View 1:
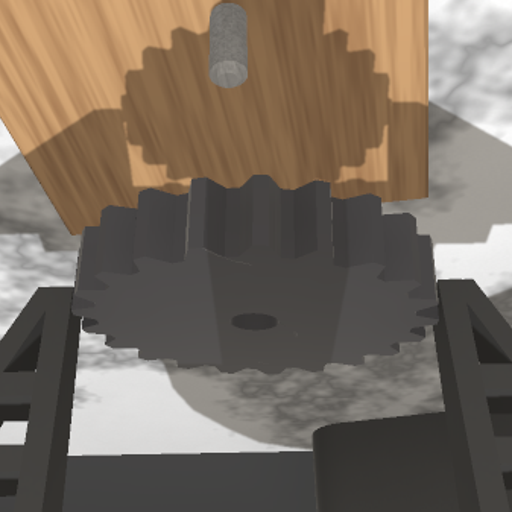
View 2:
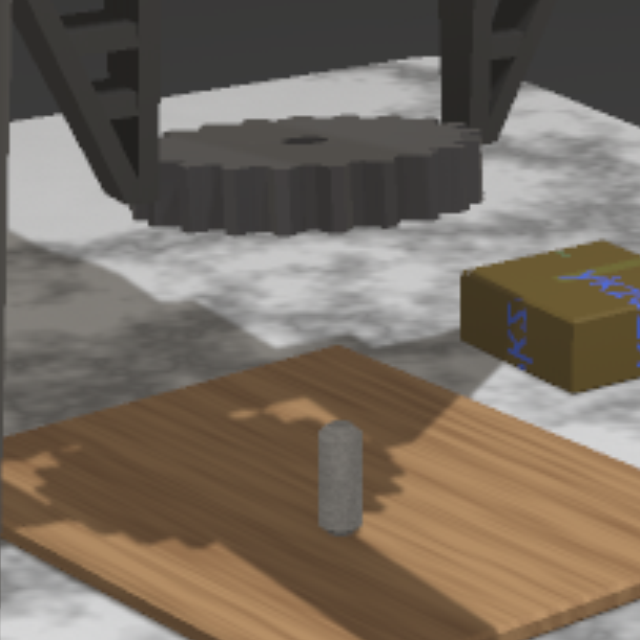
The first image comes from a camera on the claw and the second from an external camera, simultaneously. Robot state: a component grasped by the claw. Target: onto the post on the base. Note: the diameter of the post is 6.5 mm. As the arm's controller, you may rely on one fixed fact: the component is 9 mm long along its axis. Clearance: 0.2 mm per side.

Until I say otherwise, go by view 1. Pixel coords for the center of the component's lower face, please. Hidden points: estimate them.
(255, 261)

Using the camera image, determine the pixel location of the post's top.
(228, 80)

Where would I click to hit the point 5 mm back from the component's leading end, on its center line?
(254, 293)

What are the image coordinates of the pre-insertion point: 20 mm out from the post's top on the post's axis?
(228, 175)

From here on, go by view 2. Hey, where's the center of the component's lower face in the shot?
(307, 204)

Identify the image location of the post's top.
(339, 424)

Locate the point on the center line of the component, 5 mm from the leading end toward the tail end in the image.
(305, 169)

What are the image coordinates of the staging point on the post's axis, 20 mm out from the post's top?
(339, 295)

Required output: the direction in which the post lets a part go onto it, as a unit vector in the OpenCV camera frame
[-0.01, 0.96, 0.30]

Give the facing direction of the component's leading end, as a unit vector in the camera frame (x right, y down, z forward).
[0.04, 0.99, 0.17]

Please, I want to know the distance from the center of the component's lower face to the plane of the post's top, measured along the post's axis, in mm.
34.0 mm

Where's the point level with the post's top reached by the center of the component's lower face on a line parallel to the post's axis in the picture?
(309, 424)

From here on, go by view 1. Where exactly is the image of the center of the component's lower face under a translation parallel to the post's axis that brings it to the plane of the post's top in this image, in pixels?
(251, 89)

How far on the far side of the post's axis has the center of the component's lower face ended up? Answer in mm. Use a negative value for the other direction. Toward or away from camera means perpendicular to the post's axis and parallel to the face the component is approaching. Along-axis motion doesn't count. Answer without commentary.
2.1

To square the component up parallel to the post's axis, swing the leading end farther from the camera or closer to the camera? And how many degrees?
Farther, 8 degrees

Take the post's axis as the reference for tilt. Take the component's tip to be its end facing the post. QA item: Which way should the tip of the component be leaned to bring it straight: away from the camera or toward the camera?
The tip should be leaned 8° away from the camera.

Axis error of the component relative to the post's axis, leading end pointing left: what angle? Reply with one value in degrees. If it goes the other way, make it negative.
-2

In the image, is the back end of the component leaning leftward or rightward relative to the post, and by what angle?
Leftward, 2°
